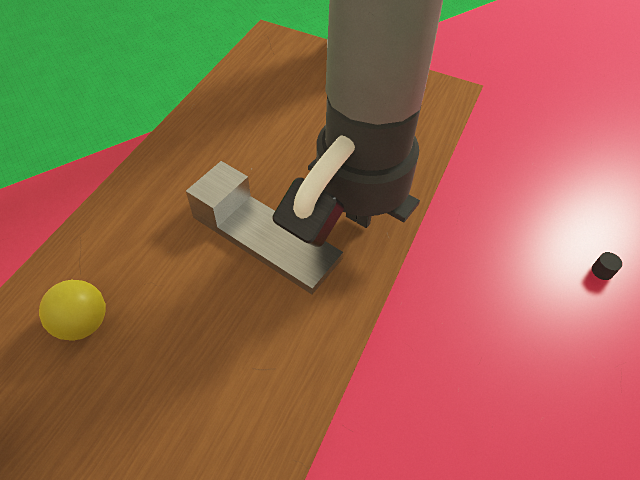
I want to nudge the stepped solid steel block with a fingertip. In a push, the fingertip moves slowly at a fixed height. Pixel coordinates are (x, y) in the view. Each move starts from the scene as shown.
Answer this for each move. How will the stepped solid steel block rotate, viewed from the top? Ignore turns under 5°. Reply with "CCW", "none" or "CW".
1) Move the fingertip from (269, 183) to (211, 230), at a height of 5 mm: CCW
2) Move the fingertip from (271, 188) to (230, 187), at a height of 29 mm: CCW
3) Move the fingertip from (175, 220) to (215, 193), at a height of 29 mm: CW
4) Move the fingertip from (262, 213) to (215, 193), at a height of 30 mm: none
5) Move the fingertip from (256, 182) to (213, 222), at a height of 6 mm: CCW
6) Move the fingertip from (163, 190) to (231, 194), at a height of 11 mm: CW
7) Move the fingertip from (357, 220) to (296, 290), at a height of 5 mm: CW
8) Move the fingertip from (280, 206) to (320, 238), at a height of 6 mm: none
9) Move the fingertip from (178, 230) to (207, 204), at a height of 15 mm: CW
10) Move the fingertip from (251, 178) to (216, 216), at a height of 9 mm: CCW
